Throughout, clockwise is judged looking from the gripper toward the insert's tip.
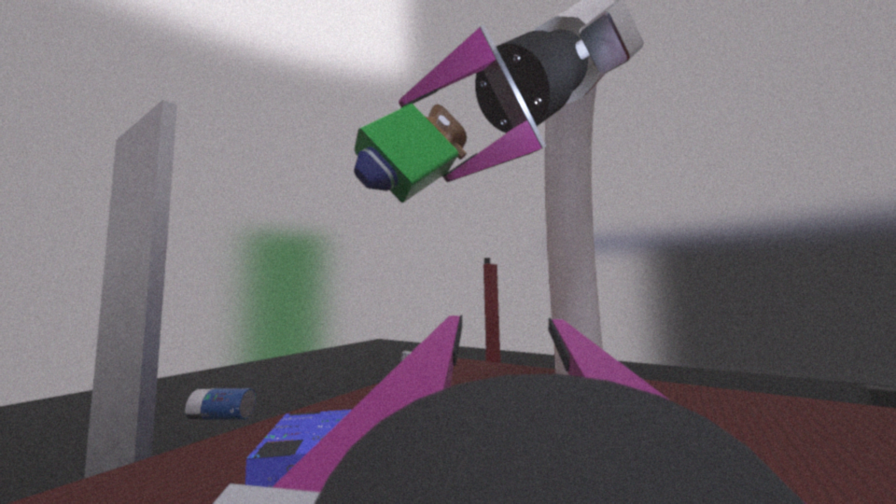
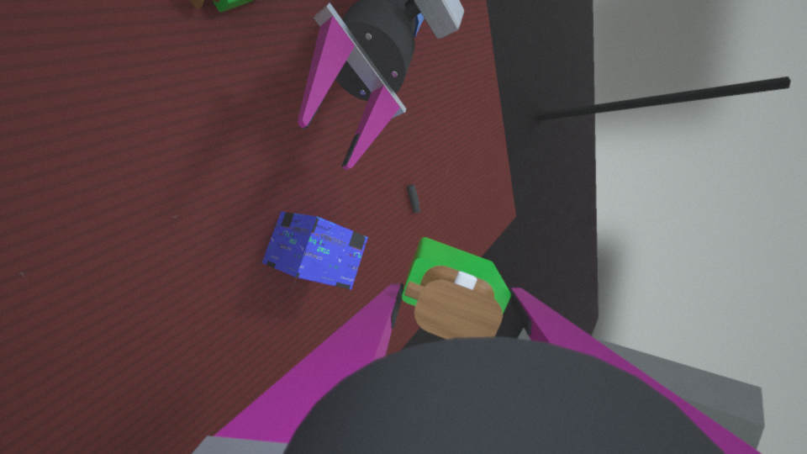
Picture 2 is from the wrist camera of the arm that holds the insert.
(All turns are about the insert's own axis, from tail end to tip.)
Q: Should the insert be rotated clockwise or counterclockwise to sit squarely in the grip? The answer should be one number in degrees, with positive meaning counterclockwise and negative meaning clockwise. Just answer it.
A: 20

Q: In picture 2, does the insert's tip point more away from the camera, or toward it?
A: away
